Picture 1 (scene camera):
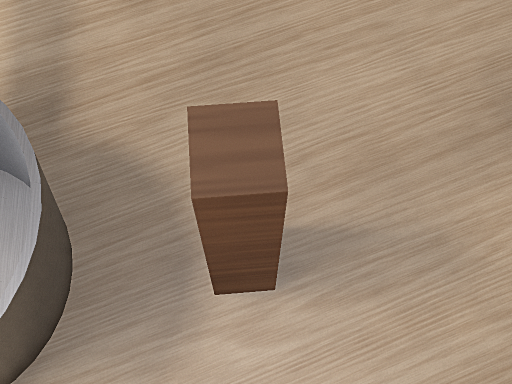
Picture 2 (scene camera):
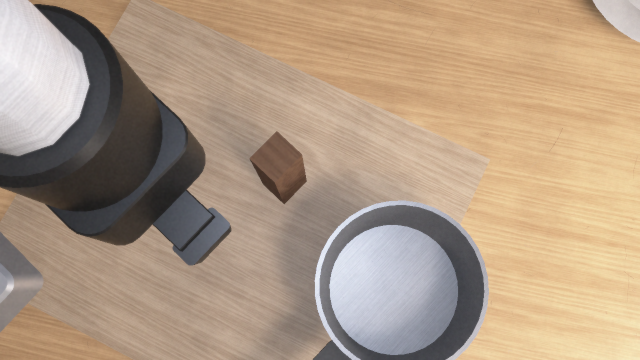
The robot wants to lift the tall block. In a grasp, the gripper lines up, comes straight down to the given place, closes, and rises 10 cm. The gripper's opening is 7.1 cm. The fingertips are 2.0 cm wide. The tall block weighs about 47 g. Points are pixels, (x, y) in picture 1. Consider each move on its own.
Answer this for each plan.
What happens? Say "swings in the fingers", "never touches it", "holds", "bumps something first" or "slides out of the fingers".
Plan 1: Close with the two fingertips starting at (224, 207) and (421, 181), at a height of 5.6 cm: bumps something first
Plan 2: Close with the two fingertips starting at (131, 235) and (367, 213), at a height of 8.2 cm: holds
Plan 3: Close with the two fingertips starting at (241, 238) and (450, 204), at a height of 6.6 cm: bumps something first
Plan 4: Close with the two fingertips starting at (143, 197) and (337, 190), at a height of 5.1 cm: holds
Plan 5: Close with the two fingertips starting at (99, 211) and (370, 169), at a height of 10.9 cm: never touches it
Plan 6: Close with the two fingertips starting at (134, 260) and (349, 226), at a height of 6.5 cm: holds
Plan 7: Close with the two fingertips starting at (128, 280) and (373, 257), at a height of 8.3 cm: never touches it
